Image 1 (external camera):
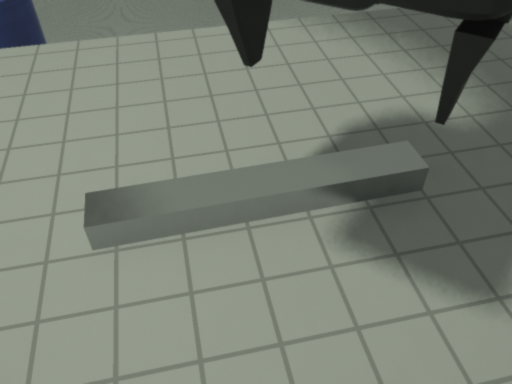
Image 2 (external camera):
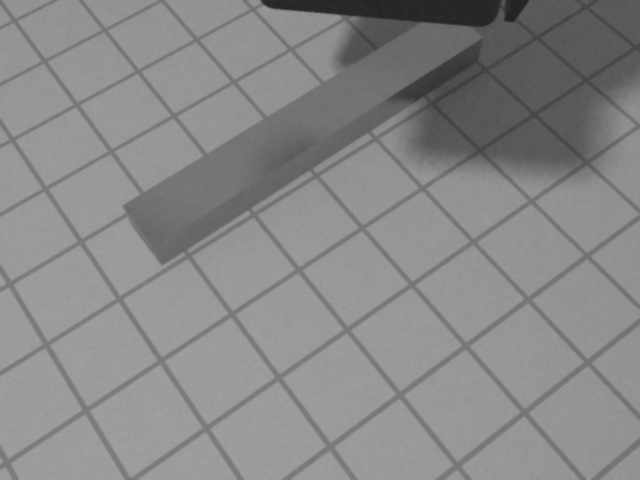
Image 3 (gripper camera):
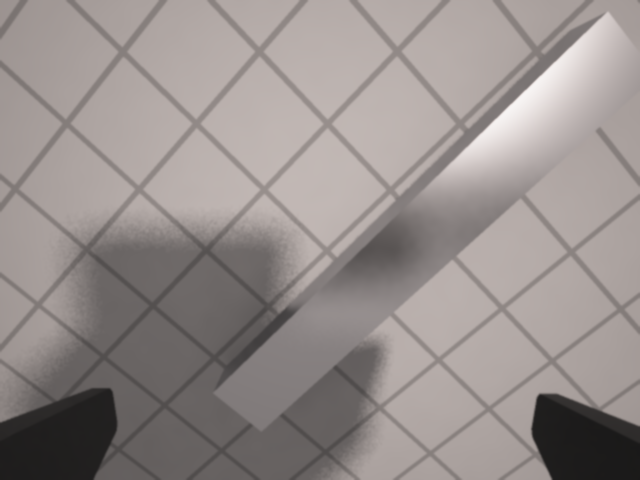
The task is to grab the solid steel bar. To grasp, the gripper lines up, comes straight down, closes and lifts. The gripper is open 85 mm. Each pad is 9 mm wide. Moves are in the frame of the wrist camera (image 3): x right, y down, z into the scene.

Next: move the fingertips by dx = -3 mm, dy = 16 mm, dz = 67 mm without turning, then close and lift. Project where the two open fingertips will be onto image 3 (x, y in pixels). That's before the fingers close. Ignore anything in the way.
(204, 369) and (422, 372)

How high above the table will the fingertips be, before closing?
7 mm

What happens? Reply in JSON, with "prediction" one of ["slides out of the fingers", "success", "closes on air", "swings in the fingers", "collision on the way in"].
{"prediction": "swings in the fingers"}

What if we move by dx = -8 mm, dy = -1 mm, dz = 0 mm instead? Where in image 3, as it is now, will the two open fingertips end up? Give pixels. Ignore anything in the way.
(78, 400) and (496, 406)

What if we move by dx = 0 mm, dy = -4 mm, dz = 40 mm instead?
(187, 334) and (457, 337)

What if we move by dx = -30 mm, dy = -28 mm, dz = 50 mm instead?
(113, 257) and (359, 259)
